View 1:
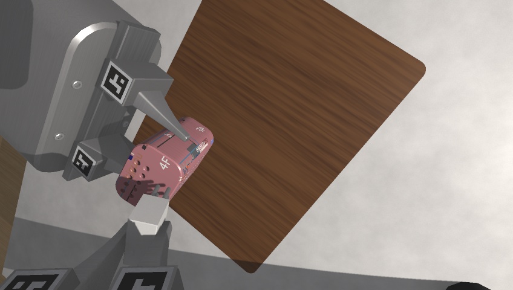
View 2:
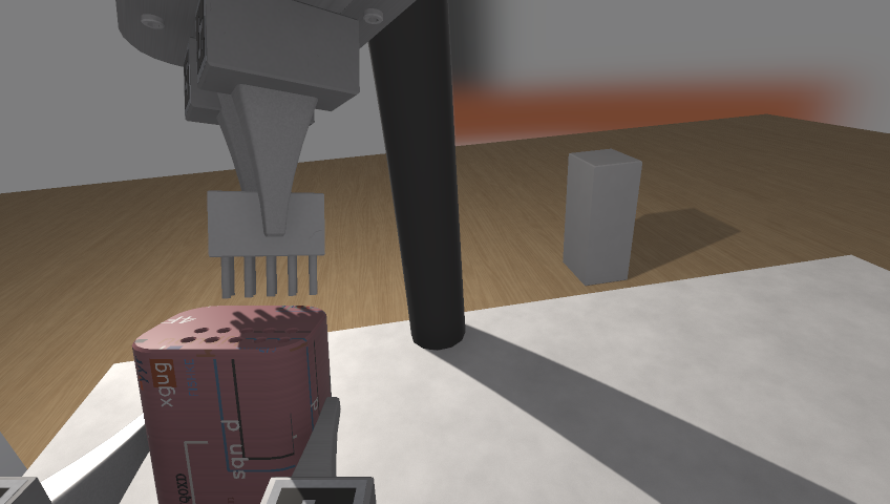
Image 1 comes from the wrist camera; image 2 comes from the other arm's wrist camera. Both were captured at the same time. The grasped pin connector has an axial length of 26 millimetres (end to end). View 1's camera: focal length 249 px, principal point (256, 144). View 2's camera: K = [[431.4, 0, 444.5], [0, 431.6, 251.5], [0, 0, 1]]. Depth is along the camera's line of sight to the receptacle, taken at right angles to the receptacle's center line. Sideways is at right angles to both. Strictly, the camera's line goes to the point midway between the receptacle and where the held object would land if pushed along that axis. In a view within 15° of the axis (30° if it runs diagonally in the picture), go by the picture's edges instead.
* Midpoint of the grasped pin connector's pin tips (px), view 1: (160, 203)
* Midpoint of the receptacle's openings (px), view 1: (134, 180)
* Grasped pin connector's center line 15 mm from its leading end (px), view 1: (149, 226)
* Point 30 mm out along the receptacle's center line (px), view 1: (87, 218)
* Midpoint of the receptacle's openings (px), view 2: (241, 334)
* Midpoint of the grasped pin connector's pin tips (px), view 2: (272, 295)
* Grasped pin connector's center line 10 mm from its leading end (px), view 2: (271, 256)
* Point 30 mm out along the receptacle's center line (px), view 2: (226, 197)
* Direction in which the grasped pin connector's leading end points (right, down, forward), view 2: [0.01, 1.00, 0.04]
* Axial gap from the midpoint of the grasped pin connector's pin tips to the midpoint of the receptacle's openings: 3.4 mm
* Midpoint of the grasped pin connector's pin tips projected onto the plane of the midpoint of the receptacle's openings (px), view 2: (273, 307)
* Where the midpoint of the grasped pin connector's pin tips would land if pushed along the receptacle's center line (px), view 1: (164, 199)
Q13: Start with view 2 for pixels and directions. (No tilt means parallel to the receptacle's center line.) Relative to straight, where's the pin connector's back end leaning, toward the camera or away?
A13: It's leaning away from the camera.
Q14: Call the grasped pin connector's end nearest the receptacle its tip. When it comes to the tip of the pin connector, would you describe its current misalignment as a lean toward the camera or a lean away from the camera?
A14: Toward
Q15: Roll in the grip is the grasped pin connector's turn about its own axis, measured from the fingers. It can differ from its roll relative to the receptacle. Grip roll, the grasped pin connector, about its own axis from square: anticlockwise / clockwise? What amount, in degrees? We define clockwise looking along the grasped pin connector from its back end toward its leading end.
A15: 19° clockwise
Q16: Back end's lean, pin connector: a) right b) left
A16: a
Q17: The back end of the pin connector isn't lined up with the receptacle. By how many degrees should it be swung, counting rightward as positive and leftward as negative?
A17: -4°
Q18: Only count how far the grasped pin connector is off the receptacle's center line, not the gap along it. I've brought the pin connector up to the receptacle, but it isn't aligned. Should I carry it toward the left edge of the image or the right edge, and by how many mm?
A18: The left edge, 7.4 mm
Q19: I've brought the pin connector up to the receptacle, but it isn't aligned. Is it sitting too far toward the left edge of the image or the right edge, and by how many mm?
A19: The right edge, 7.4 mm
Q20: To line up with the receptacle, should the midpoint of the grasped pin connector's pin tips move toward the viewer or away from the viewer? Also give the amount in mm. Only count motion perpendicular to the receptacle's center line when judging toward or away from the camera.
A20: 16.0 mm toward
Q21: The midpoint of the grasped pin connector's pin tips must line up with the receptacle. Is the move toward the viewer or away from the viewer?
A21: Toward
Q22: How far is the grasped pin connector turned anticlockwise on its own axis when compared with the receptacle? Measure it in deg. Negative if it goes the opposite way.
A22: +16
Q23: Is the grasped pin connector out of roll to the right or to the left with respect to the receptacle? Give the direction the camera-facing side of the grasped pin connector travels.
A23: Right
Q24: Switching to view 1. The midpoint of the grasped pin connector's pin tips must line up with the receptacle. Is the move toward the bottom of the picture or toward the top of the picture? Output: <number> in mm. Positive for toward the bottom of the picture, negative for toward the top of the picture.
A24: -17.3
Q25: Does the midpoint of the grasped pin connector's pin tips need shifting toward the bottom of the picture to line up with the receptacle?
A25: No
